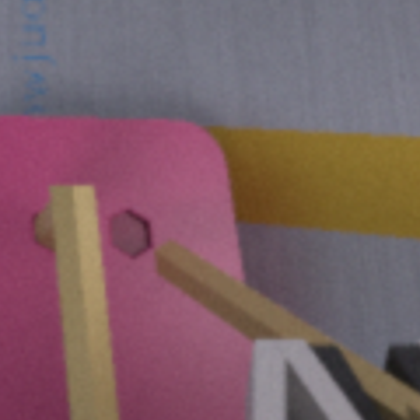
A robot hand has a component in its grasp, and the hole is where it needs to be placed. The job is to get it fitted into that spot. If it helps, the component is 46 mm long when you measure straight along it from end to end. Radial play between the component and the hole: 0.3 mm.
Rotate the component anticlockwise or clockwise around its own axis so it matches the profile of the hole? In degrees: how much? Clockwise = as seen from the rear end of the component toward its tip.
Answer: Clockwise, 1.1 deg

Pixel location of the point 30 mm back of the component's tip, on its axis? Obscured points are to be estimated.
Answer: (333, 368)

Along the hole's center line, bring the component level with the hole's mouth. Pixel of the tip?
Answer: (155, 263)

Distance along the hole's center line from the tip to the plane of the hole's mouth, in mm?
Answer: Hard to tell when looking along the axis: about 11 to 29 mm. A side view would help.

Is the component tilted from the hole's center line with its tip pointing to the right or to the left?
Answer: Left

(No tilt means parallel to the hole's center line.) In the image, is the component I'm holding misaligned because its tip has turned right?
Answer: No

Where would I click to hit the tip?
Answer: (172, 261)

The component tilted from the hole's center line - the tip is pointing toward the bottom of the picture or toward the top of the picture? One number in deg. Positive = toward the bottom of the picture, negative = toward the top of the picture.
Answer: -14.5

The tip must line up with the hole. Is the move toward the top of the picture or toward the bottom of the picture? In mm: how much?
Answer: Up, 2.9 mm

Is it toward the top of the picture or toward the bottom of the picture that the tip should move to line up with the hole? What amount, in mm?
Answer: Up, 2.9 mm

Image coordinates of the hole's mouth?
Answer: (130, 233)

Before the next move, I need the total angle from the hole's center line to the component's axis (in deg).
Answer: 19.6 deg
